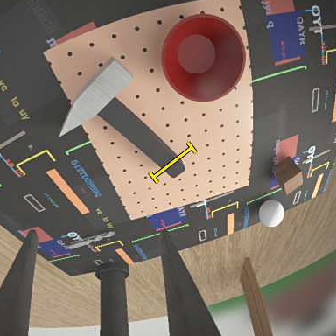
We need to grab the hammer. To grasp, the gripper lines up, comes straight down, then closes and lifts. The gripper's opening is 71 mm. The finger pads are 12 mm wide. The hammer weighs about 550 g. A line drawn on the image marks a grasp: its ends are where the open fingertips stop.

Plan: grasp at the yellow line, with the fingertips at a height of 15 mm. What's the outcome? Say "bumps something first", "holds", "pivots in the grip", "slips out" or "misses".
pivots in the grip
